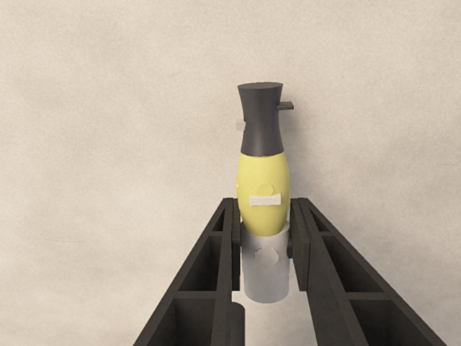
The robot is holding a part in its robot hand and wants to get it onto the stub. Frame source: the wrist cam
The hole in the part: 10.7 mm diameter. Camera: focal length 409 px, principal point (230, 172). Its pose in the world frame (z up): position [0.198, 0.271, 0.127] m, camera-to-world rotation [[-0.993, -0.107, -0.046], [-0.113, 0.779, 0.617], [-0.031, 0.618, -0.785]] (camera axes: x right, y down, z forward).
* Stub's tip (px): (230, 311)
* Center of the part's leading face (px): (266, 289)
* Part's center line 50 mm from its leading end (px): (262, 156)
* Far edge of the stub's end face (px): (231, 301)
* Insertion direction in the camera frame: [0.01, 0.94, 0.35]
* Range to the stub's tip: 14.8 cm
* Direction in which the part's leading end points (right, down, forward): [0.06, 0.94, 0.34]
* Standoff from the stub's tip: 3.1 mm
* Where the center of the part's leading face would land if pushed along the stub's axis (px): (266, 297)
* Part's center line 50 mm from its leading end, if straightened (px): (269, 156)
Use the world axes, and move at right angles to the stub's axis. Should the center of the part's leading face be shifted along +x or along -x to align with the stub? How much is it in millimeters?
+x, 12.8 mm
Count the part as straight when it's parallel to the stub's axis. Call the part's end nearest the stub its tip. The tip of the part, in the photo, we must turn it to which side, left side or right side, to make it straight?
left
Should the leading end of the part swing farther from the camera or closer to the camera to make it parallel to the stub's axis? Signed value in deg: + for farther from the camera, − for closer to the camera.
0
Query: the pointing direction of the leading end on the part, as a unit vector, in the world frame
[-0.17, 0.93, 0.31]
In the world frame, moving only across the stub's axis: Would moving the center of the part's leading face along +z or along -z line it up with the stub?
+z
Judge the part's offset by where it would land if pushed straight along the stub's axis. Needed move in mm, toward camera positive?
8.0 mm
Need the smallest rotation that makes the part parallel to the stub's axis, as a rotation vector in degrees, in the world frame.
[-1, 1, -2]
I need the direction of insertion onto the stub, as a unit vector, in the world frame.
[-0.13, 0.94, 0.31]
